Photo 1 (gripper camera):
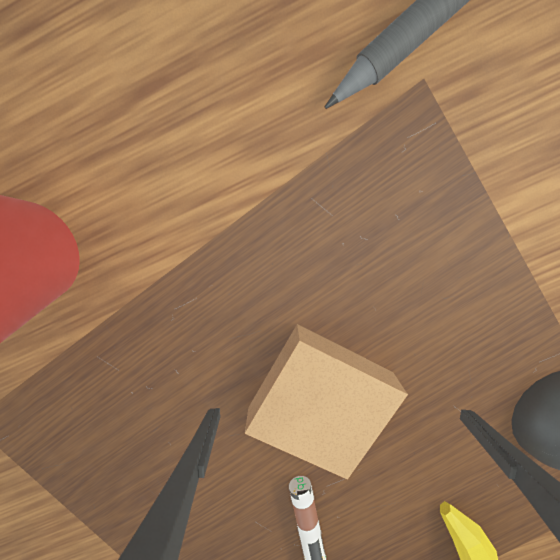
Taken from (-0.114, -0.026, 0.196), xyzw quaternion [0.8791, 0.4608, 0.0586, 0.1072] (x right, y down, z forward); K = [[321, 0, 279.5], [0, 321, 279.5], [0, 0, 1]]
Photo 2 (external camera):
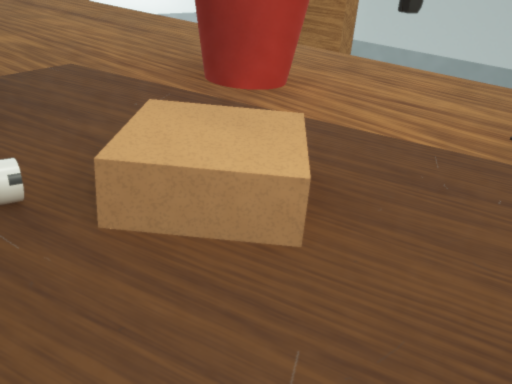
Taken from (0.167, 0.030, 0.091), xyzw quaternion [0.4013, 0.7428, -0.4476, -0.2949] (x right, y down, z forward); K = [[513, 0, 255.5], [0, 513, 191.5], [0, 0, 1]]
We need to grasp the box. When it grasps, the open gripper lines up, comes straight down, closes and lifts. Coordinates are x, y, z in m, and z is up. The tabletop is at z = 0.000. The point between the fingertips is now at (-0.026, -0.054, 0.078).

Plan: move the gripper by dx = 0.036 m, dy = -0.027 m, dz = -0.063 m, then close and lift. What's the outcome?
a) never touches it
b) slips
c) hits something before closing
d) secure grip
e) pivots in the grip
d

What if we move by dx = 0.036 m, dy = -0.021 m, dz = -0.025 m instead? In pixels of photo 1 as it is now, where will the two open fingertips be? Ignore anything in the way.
(238, 451) and (430, 452)

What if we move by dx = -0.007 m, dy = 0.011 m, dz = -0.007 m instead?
(233, 377) and (465, 379)

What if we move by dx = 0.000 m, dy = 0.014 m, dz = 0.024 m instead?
(240, 437) and (535, 438)
